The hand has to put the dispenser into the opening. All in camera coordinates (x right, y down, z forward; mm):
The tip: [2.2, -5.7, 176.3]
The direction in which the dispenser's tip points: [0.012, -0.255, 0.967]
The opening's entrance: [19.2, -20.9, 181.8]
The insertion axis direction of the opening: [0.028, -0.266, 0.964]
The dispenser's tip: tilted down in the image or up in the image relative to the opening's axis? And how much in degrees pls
down, 1°
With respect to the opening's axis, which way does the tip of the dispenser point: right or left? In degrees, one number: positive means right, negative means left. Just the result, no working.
-1
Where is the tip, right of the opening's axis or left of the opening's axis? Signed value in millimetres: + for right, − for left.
-17
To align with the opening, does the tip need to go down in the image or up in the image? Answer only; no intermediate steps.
up
